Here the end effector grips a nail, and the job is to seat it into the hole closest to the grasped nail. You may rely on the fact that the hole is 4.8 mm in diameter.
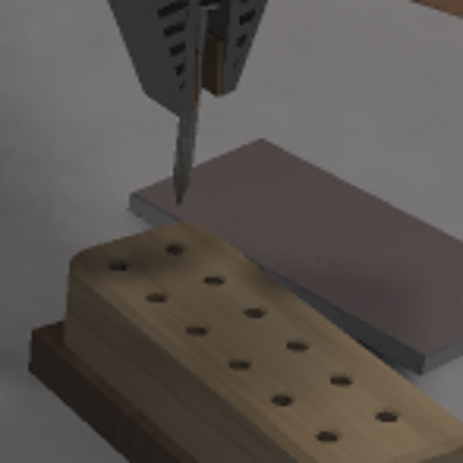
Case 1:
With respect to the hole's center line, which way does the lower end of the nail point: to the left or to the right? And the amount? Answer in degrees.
0°

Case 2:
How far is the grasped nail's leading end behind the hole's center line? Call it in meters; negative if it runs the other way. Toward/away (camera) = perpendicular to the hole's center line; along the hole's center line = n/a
0.000

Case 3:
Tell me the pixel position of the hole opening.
[174, 247]

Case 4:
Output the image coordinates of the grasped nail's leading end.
[178, 205]

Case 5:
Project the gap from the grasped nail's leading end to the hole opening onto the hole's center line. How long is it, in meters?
0.012 m

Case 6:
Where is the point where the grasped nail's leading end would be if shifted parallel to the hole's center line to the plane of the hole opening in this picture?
[174, 247]
